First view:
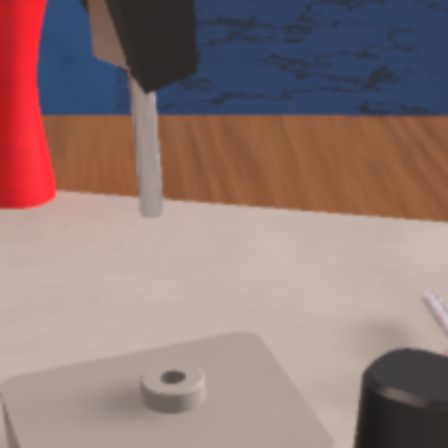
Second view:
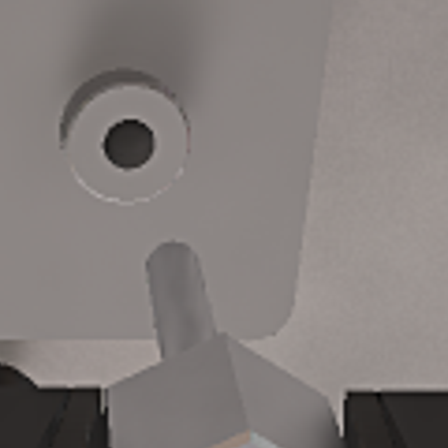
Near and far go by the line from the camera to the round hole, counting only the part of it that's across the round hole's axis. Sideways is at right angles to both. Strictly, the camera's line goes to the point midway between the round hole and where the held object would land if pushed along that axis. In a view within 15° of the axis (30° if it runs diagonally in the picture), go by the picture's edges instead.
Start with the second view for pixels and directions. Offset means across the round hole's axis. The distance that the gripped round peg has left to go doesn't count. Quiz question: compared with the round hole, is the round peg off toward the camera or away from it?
Toward it

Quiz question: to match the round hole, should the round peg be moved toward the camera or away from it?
Away from it

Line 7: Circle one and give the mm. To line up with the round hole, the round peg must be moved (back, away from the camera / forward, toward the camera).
Back, away from the camera, 3.6 mm

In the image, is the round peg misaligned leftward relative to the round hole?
Yes

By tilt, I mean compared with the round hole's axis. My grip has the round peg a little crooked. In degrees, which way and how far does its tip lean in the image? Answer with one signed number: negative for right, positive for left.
-4.9°

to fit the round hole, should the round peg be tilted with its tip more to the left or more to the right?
left

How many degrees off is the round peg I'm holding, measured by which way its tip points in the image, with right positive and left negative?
4.9°

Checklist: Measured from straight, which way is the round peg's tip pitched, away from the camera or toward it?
The tip is pitched 4.6° away from the camera.

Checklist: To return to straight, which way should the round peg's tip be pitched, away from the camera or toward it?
The tip should be pitched 4.6° toward the camera.
